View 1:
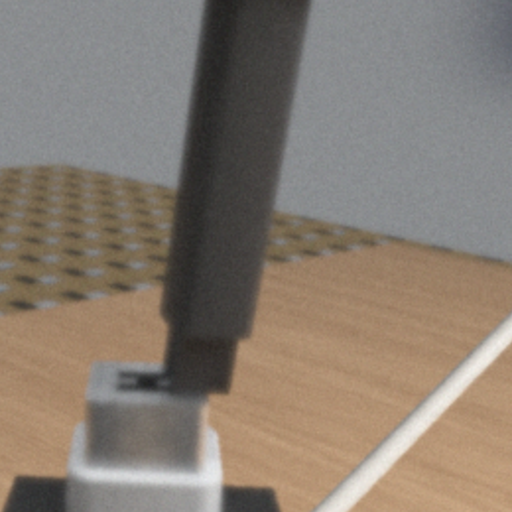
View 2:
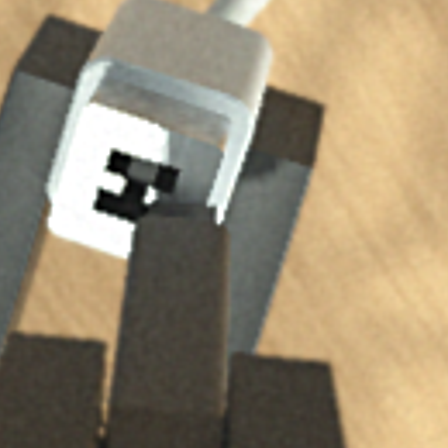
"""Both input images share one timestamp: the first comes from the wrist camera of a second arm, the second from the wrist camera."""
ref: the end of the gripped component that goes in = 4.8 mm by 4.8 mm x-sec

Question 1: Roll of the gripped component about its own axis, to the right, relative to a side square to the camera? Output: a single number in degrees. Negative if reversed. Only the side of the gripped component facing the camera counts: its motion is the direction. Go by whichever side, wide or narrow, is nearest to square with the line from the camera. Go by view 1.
17.3
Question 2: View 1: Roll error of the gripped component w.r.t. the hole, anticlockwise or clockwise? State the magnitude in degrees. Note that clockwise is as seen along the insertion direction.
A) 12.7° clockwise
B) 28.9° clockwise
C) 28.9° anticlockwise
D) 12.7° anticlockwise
D
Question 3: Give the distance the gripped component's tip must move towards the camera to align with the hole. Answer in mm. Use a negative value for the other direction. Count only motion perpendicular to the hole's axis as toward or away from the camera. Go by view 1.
-1.6
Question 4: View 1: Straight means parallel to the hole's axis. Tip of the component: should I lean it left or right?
Right.
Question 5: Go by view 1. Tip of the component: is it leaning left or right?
Left.
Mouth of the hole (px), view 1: x=147, y=382
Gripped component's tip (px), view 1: x=194, y=383
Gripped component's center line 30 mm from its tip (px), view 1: x=253, y=17
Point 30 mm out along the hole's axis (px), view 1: x=162, y=23
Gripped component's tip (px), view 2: x=181, y=232
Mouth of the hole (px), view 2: x=135, y=190
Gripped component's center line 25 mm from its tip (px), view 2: x=166, y=408
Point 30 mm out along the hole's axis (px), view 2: x=57, y=383
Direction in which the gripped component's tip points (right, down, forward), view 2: [0.13, -0.39, 0.91]
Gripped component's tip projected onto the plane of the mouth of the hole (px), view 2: x=182, y=228
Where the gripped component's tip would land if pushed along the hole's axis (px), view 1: x=194, y=390
